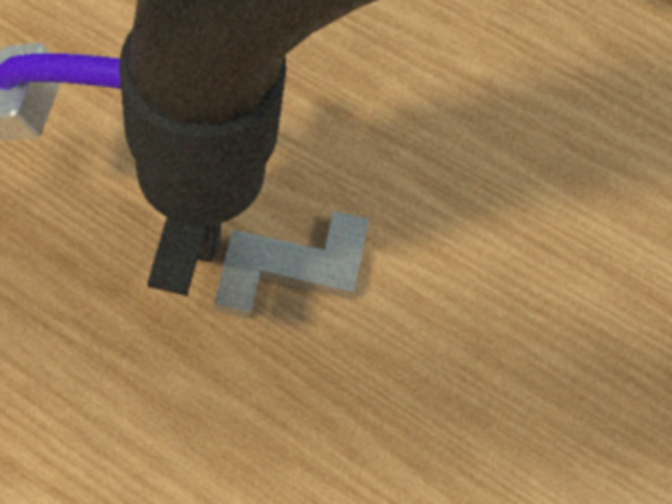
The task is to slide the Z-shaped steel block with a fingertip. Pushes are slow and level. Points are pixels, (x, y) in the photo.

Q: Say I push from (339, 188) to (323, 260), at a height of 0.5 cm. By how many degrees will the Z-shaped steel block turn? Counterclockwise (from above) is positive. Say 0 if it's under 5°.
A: -24
